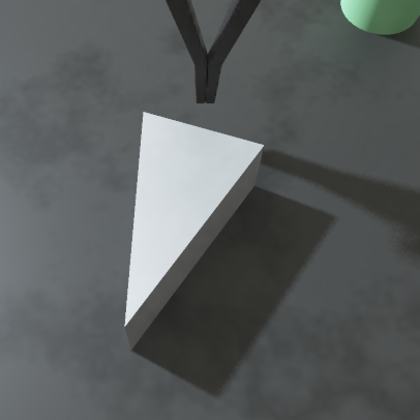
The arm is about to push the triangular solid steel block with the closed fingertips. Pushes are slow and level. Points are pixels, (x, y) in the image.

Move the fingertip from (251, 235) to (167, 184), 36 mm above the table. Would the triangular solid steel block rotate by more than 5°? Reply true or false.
false
